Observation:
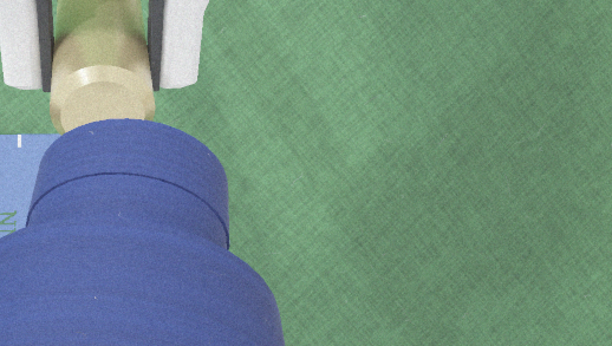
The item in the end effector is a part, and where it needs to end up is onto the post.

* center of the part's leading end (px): [132, 185]
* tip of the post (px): [102, 116]
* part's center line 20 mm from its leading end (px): [118, 311]
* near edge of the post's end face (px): [100, 81]
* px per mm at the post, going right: 5.7
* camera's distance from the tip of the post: 12.7 cm
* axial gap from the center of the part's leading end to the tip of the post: 24.3 mm
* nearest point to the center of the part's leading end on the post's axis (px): [105, 214]
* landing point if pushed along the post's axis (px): [124, 89]
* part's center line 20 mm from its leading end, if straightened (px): [141, 297]
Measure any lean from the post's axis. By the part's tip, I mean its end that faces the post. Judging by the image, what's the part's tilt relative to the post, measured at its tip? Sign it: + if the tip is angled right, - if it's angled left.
8°
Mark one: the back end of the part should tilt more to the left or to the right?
right
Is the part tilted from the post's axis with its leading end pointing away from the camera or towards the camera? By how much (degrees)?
towards, 8 degrees
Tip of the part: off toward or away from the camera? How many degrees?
Toward, 8°
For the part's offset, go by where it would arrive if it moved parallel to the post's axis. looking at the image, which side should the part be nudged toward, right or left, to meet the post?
left
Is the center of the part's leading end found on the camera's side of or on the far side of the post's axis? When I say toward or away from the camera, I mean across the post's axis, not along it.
camera's side
